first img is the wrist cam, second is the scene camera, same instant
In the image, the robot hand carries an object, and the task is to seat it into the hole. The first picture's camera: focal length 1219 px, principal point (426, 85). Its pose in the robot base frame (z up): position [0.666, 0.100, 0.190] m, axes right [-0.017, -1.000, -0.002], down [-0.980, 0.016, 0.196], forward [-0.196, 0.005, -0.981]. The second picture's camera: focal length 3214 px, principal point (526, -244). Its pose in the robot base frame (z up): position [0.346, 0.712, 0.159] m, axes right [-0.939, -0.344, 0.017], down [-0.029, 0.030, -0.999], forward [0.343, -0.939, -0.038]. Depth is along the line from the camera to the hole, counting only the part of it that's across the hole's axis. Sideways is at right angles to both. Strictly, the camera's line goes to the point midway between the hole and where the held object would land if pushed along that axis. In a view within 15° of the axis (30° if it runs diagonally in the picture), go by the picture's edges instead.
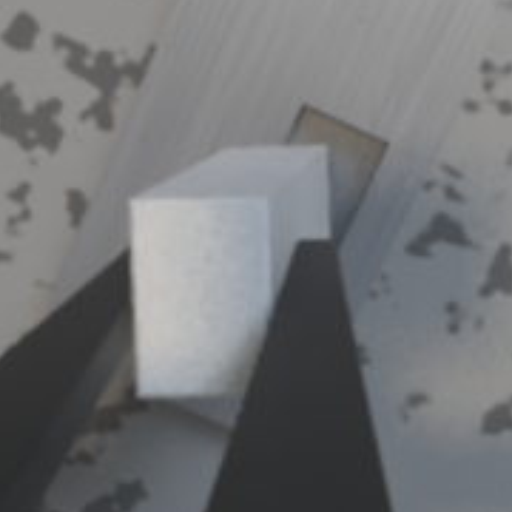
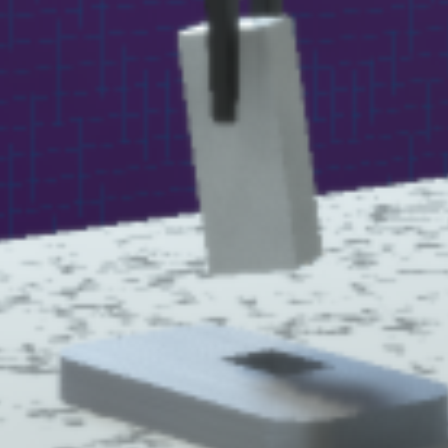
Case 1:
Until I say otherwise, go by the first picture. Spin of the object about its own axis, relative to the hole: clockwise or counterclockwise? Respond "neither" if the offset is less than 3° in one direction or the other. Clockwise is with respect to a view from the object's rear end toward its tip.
counterclockwise
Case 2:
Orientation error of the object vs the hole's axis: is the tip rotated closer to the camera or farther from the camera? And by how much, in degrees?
7° farther
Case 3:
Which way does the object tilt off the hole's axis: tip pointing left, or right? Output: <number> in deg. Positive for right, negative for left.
+5
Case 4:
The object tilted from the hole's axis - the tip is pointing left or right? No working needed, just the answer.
right
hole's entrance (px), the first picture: (318, 181)
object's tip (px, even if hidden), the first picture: (280, 216)
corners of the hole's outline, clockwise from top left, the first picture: (302, 103), (390, 143), (334, 258), (248, 220)
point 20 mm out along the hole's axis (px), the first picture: (305, 221)
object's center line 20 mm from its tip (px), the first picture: (254, 243)
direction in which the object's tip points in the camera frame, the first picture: [0.03, -0.05, 1.00]
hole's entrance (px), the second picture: (276, 362)
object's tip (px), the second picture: (266, 267)
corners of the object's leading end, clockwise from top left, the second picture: (212, 276), (238, 263), (320, 258), (296, 271)
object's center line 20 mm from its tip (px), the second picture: (254, 169)
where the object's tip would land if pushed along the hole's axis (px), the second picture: (265, 365)
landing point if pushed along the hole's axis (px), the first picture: (295, 177)
